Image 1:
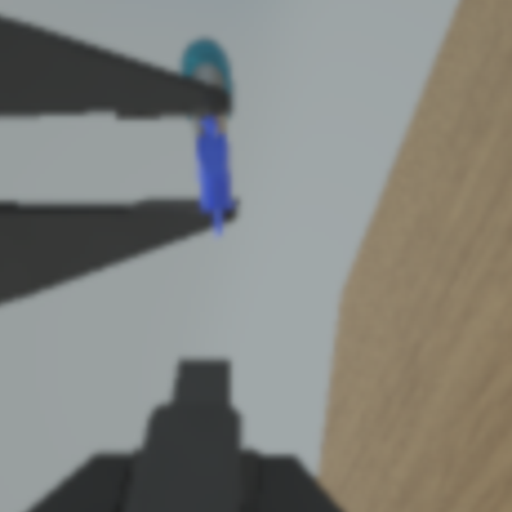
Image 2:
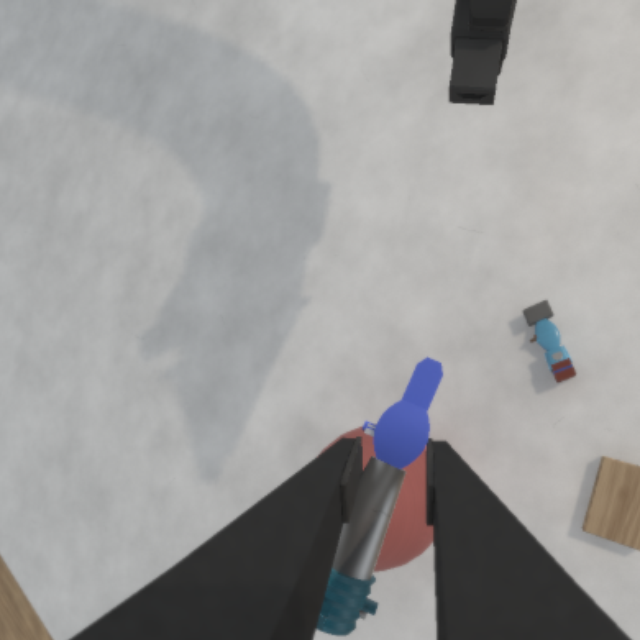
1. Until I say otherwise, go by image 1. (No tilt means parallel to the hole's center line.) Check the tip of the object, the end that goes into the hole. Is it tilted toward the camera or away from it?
Away from it

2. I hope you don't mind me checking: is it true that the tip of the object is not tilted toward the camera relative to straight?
Yes

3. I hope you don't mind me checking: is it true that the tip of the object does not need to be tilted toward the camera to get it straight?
No

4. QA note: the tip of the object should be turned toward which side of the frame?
Left

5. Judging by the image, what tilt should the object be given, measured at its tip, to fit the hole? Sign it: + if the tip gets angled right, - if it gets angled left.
-6.8°

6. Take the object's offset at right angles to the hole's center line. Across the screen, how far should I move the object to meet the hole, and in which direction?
1.2 mm to the right

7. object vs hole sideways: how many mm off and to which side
1.2 mm, left

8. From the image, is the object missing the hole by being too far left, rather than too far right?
Yes
